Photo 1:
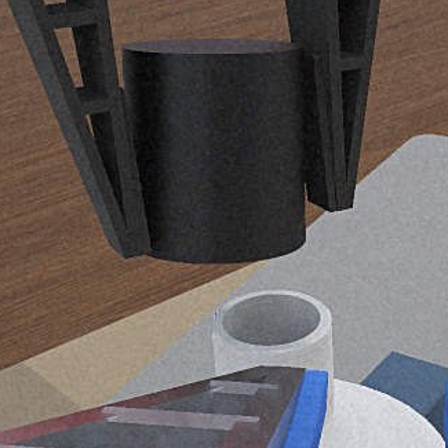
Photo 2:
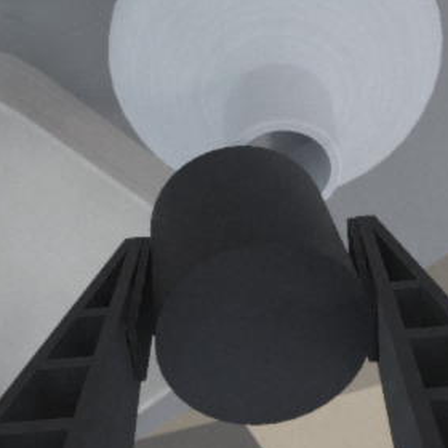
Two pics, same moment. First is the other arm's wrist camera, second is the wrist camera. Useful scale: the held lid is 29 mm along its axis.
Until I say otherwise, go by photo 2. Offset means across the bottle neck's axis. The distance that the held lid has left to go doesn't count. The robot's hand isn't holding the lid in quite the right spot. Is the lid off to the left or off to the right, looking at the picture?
It's off to the left.
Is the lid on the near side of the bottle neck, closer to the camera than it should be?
Yes
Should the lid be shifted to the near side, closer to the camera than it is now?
No
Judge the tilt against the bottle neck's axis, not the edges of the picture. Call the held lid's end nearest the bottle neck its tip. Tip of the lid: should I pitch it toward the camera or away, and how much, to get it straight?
Toward, 12°
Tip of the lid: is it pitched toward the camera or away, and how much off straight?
Away, 12°
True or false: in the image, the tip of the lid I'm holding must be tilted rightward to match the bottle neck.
True
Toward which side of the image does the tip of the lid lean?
Left
